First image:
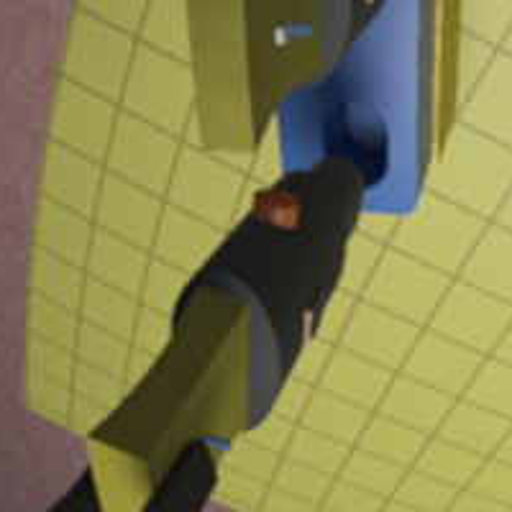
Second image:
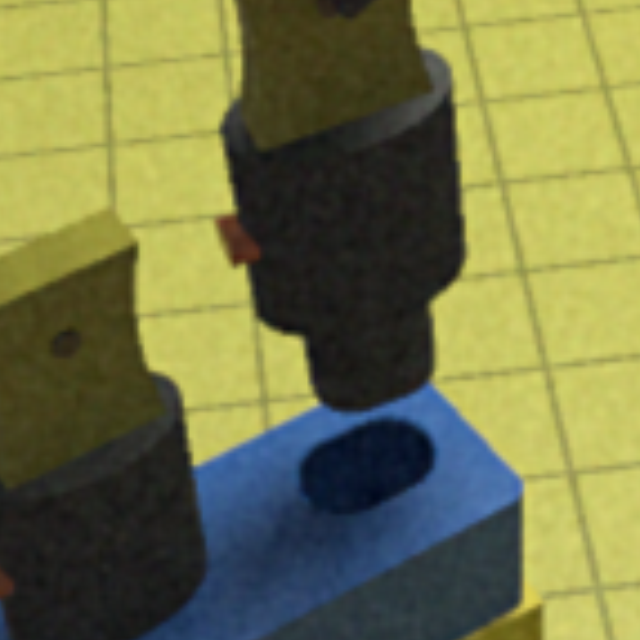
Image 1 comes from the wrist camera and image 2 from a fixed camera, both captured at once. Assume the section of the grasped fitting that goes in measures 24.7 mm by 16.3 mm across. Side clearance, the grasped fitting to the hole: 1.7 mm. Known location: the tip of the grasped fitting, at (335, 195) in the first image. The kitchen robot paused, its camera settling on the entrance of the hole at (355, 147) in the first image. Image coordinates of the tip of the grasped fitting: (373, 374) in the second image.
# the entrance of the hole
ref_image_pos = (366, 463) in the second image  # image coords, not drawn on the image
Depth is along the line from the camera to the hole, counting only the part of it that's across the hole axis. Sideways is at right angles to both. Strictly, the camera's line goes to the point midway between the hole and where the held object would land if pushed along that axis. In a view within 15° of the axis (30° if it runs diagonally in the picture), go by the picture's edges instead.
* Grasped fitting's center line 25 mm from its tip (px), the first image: (303, 240)
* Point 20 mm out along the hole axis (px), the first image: (337, 180)
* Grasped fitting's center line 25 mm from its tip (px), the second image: (362, 287)
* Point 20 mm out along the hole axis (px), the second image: (360, 392)
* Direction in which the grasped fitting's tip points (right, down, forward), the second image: [0.09, 0.66, 0.74]
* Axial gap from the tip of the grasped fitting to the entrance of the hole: 23.0 mm
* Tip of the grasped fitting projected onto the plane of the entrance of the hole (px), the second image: (380, 456)
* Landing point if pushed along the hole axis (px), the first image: (355, 157)

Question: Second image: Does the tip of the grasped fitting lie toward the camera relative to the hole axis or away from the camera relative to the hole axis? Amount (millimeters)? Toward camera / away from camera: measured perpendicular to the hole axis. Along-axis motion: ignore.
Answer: 1.6 mm away

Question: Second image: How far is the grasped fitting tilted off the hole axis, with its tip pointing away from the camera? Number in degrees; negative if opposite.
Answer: 5

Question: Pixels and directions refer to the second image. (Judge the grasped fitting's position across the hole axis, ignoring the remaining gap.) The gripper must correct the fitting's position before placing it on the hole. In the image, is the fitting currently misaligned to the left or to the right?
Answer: To the right

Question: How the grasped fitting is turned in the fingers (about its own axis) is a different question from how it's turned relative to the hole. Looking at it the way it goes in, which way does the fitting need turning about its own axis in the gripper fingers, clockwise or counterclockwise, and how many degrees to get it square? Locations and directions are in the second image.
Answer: 21° counterclockwise

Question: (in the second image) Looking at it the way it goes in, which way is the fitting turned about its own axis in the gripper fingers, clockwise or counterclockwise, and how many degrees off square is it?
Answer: 21° clockwise

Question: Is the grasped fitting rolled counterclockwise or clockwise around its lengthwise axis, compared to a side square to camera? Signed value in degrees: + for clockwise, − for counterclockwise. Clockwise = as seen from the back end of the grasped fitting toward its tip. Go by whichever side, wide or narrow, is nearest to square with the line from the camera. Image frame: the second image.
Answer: -16

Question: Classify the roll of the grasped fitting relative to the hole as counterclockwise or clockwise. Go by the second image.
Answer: Clockwise

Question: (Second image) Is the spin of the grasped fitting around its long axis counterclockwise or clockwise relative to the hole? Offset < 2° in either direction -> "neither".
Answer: Clockwise

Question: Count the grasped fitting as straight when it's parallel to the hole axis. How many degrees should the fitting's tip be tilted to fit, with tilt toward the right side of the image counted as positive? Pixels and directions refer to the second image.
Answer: -2°

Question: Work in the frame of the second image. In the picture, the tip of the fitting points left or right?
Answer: right
